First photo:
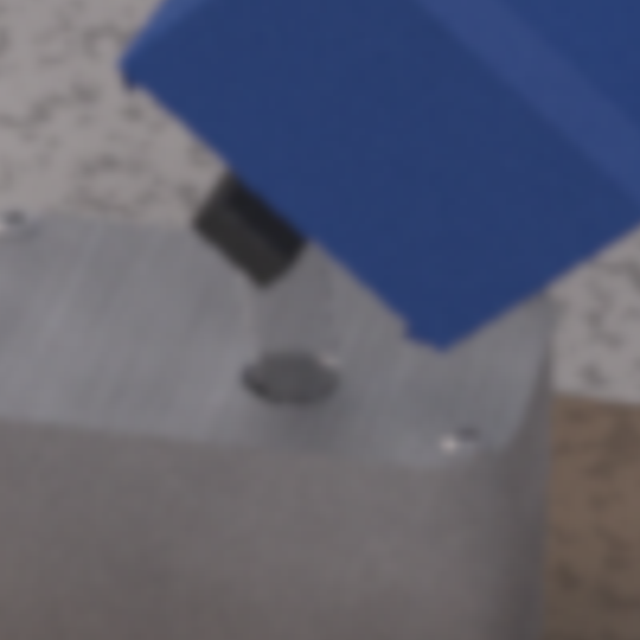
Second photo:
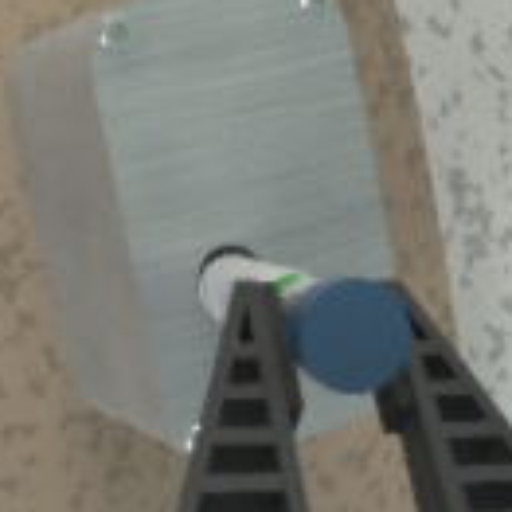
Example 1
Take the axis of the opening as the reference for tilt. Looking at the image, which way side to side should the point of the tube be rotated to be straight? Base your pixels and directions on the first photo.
Left

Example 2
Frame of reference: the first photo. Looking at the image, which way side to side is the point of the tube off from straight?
Right

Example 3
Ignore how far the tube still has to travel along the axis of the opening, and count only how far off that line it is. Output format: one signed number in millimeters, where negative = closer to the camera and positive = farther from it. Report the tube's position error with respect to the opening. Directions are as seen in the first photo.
-1

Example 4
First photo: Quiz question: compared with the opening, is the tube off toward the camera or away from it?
Toward it

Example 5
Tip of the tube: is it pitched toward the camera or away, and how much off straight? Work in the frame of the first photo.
Away, 12.8°

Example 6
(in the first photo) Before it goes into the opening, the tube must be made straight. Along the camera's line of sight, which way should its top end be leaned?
Away from the camera

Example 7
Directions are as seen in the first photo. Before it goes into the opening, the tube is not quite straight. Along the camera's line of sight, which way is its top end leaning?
Toward the camera
